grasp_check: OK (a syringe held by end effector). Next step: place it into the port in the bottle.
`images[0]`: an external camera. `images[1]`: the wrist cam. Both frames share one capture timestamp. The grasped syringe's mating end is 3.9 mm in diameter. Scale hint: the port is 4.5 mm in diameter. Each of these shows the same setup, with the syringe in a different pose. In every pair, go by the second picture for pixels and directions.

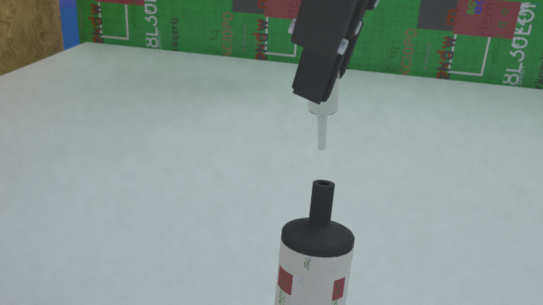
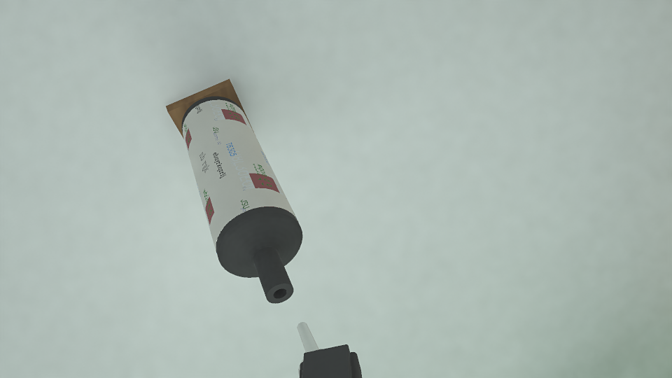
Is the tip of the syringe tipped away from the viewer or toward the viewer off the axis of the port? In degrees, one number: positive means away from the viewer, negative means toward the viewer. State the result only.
20
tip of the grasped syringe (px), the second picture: x=302, y=326
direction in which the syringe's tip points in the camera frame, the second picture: [-0.30, -0.30, 0.91]

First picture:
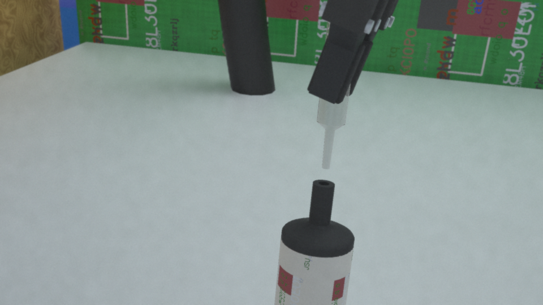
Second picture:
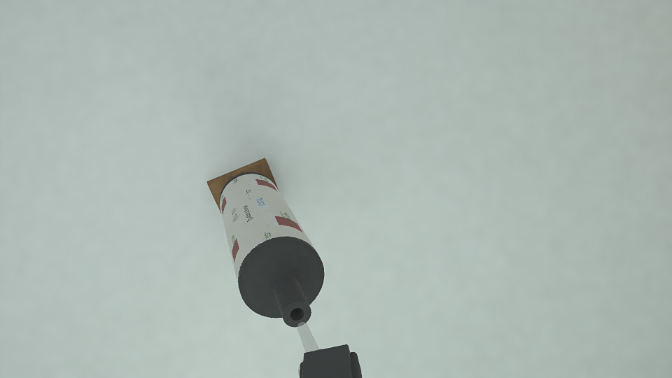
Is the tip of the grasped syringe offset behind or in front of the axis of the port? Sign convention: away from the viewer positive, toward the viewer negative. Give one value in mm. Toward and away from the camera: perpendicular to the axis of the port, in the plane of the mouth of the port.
0
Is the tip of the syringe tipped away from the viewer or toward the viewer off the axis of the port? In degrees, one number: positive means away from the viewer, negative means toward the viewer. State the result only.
0
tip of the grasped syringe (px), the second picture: x=302, y=326
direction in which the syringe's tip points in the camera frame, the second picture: [-0.30, -0.30, 0.91]

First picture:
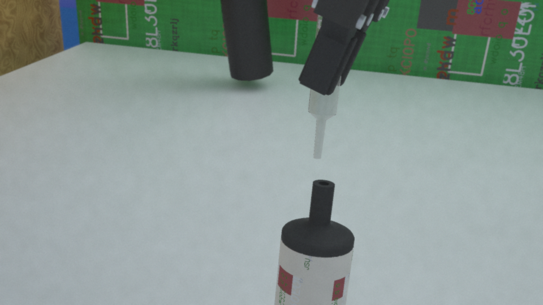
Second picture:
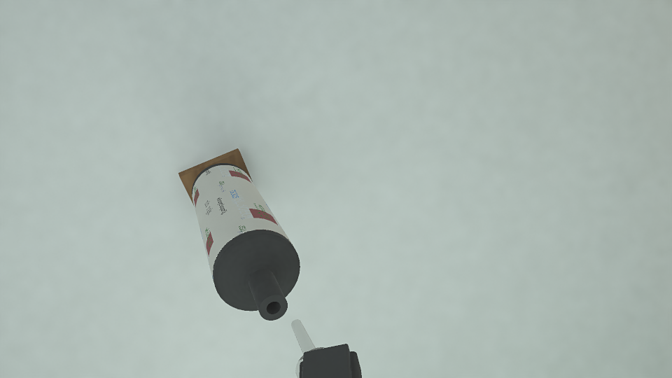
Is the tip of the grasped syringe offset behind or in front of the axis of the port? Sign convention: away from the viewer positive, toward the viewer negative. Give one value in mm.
2
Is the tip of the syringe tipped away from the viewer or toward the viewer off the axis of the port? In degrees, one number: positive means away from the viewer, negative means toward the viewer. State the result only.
0
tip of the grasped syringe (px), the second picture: x=296, y=323
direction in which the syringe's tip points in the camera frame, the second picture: [-0.35, -0.32, 0.88]
